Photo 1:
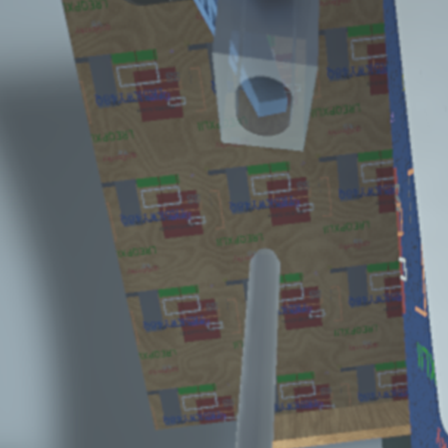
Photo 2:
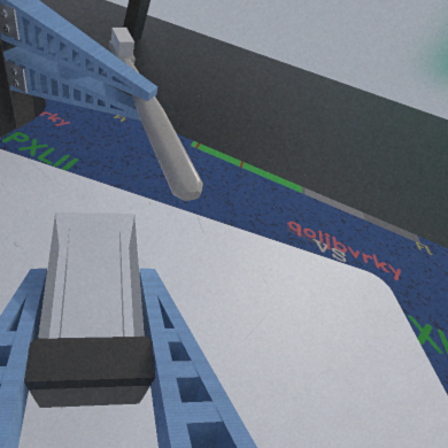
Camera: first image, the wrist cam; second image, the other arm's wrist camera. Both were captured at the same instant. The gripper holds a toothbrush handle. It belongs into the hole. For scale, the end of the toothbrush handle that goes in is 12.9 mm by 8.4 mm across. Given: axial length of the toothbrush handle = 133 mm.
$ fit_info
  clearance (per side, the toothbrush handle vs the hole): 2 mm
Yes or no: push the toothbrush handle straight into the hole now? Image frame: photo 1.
No. Swing the toothbrush handle's back end 11° away from the camera, pivoting on its leading end. Shift the toothbrush handle 2.4 mm left and 36.7 mm toward the camera. Then slide it straight in.
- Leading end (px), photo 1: (265, 256)
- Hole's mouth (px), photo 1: (264, 108)
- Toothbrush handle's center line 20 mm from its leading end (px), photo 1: (262, 317)
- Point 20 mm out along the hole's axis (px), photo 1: (259, 188)
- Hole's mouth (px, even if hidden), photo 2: (94, 231)
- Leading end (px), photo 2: (191, 196)
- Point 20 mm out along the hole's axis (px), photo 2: (96, 186)
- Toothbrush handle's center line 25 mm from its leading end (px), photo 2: (170, 152)
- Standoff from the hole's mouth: 18.1 mm
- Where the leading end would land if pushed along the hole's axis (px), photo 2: (201, 236)
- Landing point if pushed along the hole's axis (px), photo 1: (268, 201)
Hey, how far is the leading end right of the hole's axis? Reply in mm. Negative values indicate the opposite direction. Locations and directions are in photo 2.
35.6
